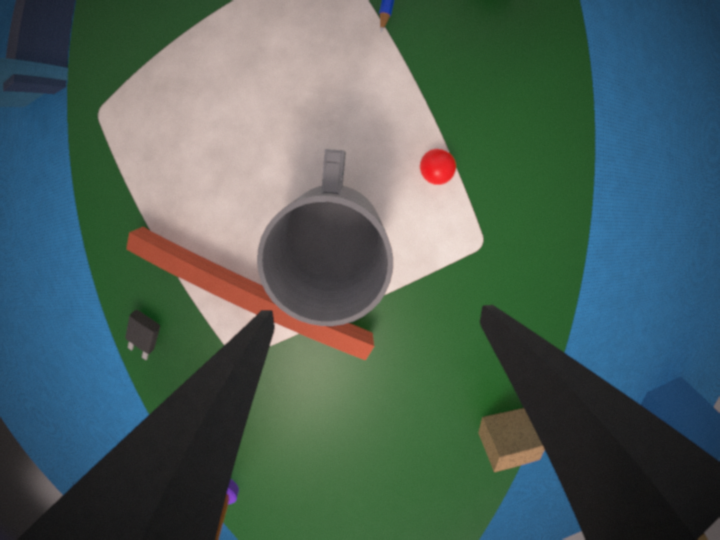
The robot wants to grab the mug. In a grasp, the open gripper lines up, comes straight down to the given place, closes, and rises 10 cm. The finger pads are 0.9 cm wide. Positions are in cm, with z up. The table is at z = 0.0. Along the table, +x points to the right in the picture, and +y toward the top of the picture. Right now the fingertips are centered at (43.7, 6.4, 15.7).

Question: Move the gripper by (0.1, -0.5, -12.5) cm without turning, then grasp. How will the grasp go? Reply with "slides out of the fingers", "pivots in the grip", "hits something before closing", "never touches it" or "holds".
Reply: holds

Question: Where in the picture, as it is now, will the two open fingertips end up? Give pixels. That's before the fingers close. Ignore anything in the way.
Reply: (312, 246) and (422, 245)

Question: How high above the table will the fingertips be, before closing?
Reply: 3.2 cm
